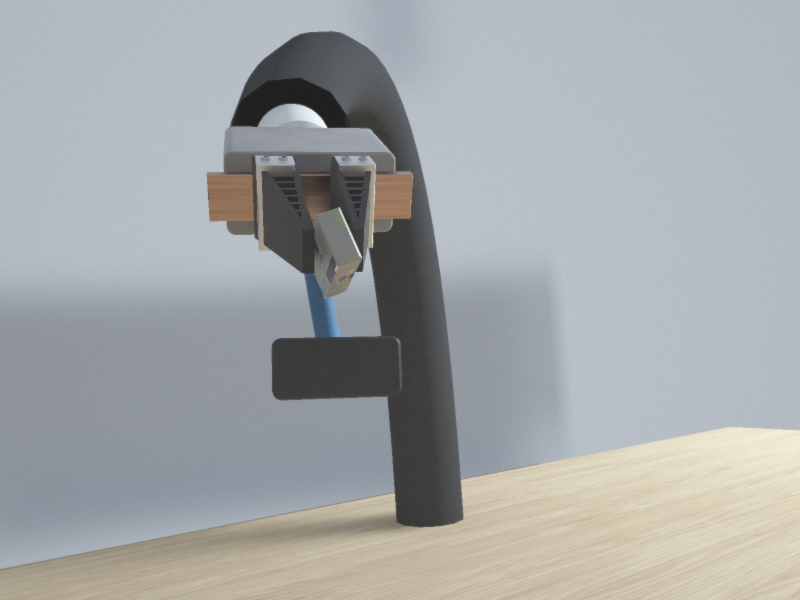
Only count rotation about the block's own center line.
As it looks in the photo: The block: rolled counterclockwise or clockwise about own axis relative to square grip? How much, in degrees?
counterclockwise, 19°

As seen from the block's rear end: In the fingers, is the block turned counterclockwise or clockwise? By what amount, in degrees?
clockwise, 19°
